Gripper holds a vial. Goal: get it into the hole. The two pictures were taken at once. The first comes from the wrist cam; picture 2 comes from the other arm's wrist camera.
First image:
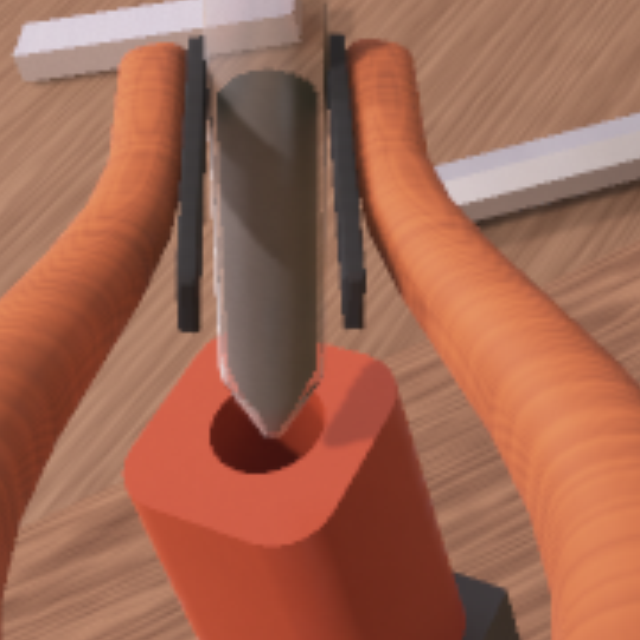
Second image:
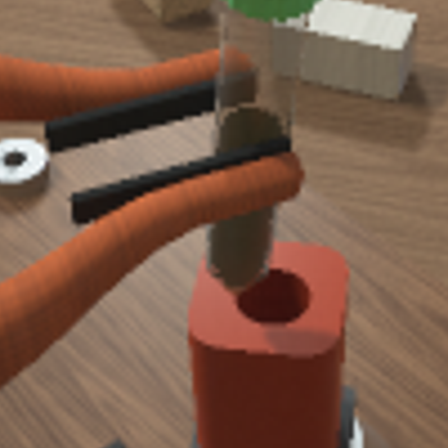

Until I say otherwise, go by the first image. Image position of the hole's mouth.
[267, 424]
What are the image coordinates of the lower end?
[273, 427]
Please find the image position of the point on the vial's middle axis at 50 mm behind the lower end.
[267, 115]
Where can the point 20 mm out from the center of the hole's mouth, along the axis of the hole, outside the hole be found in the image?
[228, 323]
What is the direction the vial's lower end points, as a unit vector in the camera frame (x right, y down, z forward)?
[0.01, 0.82, 0.57]
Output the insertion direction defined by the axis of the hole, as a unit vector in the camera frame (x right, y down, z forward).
[0.24, 0.79, 0.56]
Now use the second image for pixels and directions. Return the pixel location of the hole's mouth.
[273, 296]
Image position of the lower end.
[234, 287]
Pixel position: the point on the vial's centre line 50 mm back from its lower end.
[251, 140]
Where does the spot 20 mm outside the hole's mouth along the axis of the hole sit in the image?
[272, 230]
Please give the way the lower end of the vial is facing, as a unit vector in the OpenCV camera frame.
[-0.11, 0.65, 0.75]
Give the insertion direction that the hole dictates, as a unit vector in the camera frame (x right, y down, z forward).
[-0.02, 0.80, 0.60]
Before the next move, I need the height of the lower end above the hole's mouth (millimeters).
10.3 mm
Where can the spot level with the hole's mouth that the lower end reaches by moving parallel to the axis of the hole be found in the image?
[235, 321]
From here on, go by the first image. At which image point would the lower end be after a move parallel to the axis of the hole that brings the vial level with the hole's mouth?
[292, 479]
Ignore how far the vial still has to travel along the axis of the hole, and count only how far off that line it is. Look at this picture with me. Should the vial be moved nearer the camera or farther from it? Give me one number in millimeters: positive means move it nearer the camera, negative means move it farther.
-10.2 mm
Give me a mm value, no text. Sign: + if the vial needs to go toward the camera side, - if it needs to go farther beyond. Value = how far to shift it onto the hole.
-10.2
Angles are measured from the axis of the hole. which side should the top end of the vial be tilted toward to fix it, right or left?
left
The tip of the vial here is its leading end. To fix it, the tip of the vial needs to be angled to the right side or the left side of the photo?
It needs to be angled to the right side.
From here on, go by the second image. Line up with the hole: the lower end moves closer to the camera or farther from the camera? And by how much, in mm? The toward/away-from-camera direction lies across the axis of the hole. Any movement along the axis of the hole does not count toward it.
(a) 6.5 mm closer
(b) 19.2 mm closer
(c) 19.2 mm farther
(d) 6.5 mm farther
d
